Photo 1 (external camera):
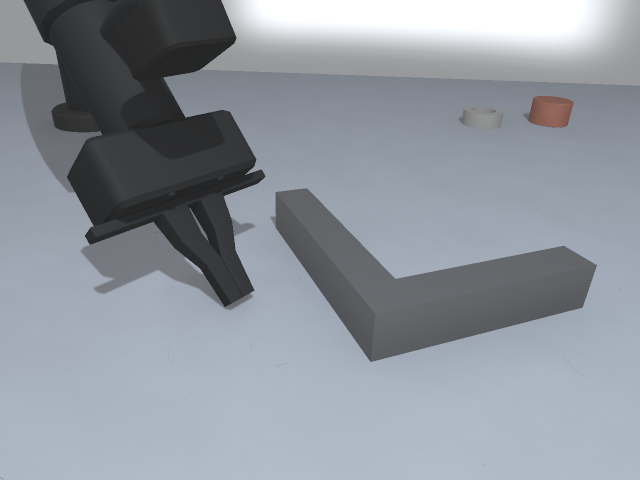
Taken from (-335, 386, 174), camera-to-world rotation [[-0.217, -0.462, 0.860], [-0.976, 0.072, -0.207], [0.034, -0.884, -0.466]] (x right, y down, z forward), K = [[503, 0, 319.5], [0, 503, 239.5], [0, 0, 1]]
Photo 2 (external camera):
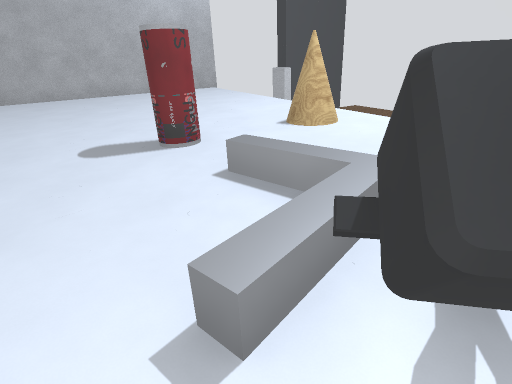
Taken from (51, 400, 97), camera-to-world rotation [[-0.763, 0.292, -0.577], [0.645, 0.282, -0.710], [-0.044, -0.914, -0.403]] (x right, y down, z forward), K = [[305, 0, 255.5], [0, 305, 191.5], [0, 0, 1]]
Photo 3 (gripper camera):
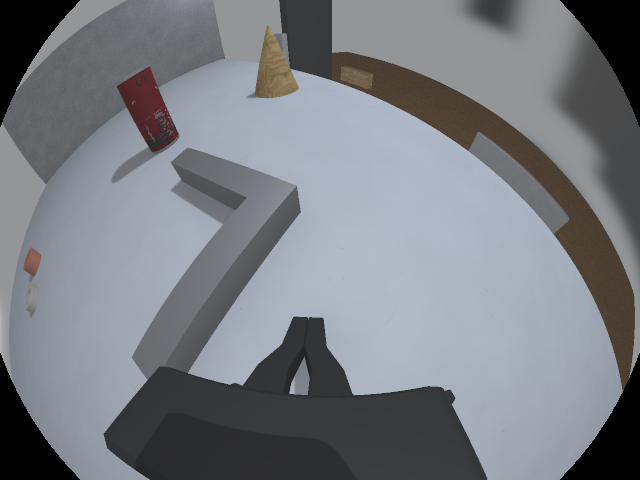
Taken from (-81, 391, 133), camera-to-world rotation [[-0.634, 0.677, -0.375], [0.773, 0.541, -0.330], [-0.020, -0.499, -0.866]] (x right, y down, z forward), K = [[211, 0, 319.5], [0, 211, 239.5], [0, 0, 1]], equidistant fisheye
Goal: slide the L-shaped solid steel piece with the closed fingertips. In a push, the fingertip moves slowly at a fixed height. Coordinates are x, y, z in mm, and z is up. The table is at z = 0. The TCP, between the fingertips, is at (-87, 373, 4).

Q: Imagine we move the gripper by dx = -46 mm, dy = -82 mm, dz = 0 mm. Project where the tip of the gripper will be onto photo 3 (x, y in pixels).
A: (268, 208)

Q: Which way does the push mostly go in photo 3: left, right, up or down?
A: up

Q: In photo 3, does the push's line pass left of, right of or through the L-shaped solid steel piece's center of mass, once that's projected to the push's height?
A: Right of it

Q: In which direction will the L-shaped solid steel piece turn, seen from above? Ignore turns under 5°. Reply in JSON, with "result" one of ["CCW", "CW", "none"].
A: {"result": "CCW"}
